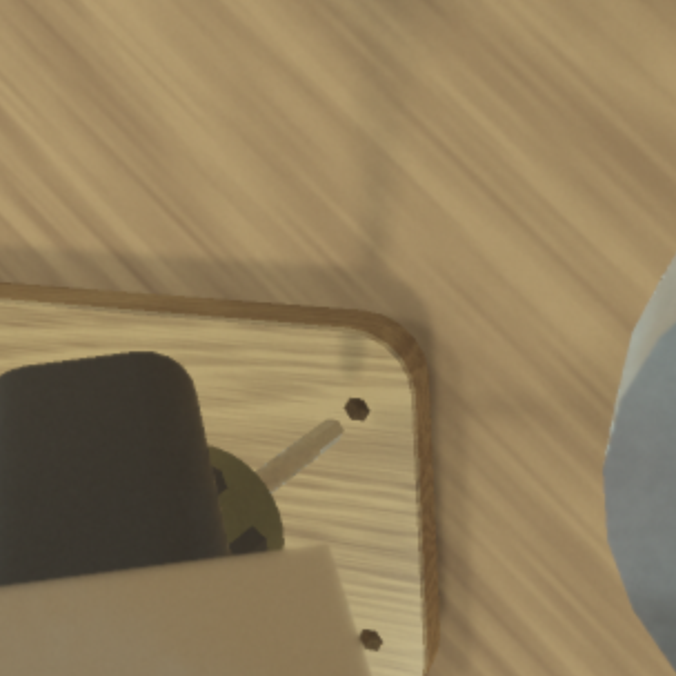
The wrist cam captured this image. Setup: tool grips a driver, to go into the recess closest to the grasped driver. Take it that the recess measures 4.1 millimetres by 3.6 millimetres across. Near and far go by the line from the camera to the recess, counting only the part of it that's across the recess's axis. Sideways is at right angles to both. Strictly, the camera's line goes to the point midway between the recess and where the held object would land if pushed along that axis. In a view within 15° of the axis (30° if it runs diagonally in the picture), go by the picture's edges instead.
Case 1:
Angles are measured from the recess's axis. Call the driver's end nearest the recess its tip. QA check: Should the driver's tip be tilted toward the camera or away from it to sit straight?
The tip should be tilted 7° toward the camera.
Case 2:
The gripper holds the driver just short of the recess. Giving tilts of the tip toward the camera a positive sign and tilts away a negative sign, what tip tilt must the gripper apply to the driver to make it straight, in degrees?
+7°
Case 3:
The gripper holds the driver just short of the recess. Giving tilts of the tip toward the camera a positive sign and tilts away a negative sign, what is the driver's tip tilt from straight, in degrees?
-7°
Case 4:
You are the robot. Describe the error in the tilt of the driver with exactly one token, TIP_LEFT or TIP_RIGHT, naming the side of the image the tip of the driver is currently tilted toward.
TIP_RIGHT
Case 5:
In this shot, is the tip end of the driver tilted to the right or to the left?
It's tilted to the right.
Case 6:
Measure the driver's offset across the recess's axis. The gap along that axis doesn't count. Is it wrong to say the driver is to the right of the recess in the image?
Yes
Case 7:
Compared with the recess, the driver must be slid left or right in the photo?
Right
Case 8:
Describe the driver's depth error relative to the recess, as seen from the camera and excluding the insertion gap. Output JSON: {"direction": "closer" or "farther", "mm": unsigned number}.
{"direction": "farther", "mm": 0.8}
